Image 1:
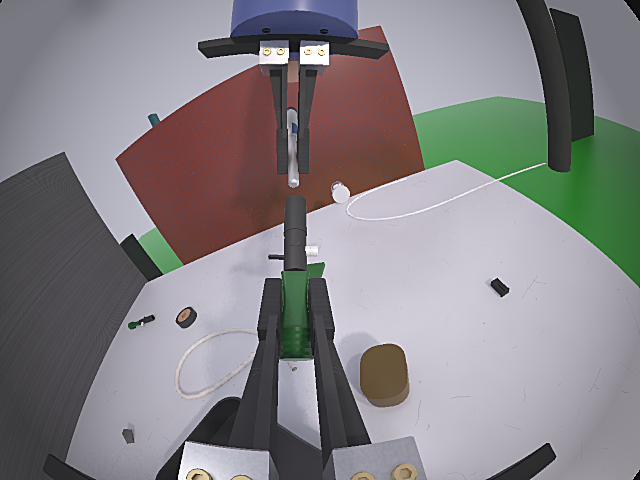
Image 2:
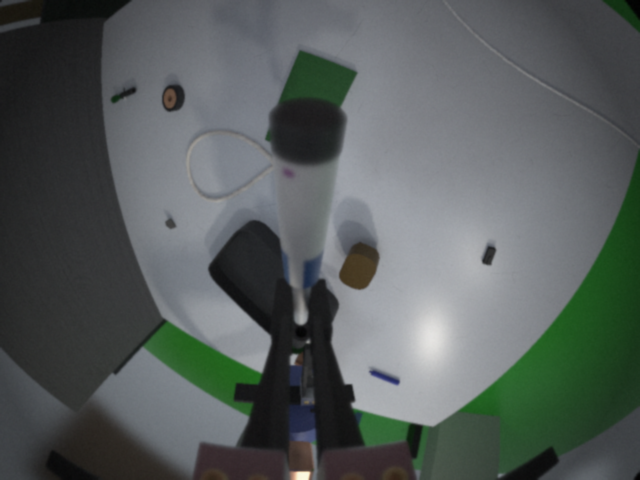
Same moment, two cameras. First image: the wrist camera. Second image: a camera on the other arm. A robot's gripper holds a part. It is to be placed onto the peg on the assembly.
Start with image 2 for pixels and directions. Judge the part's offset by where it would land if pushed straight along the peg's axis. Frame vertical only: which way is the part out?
Toward the bottom

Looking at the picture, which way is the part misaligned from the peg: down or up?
Down

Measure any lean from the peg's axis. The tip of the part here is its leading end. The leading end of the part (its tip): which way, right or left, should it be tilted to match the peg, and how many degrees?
Left, 3°

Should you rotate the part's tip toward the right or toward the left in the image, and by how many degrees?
Toward the left, 3°

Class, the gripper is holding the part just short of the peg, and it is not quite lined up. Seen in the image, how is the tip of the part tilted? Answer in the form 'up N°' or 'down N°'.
down 3°
